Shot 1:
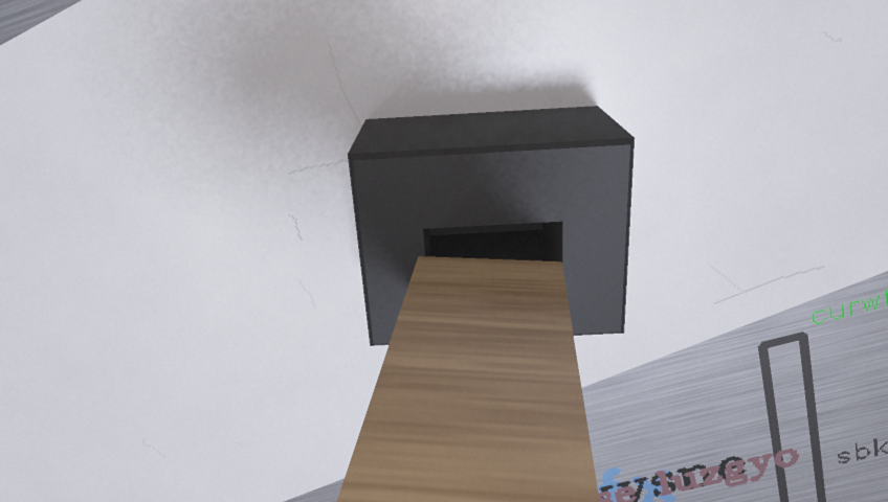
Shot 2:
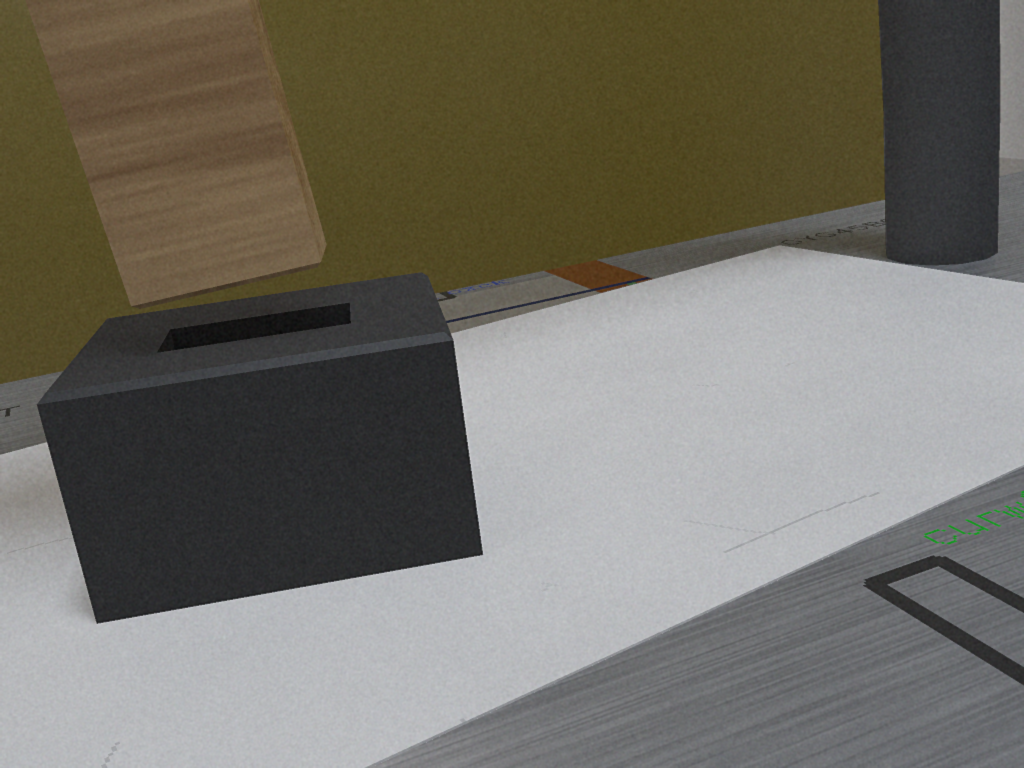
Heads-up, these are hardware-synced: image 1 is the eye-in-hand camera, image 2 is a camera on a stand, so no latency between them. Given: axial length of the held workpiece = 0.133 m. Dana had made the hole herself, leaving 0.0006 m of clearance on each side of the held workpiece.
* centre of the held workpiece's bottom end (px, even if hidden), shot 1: [488, 287]
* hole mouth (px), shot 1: [493, 256]
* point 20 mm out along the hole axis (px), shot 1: [498, 284]
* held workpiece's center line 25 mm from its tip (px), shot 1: [485, 331]
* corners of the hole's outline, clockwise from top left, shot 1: [423, 228], [563, 221], [562, 282], [427, 289]
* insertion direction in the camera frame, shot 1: [0.00, -0.39, 0.92]
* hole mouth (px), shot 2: [257, 326]
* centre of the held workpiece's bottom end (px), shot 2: [234, 279]
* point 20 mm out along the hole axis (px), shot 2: [240, 238]
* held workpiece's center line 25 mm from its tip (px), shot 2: [198, 164]
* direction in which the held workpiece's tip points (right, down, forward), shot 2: [0.21, 0.92, 0.33]
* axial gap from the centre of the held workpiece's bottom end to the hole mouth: 12.0 mm
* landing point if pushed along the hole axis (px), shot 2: [245, 333]
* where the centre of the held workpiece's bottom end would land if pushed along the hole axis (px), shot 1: [486, 269]
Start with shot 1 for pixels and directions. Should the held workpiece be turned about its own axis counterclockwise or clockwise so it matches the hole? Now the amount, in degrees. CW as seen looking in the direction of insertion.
3° counterclockwise
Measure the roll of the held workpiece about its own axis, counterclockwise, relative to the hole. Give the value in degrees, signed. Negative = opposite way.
-3
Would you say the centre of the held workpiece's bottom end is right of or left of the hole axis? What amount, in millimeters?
2.9 mm left
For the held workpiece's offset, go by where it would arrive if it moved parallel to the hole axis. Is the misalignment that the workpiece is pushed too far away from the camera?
Yes
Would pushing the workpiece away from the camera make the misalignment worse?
Yes
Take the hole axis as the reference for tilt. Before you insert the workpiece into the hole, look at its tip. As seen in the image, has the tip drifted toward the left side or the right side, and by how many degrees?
The right side, 6 degrees
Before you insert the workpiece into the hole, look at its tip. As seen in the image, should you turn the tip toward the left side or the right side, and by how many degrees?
The left side, 6 degrees
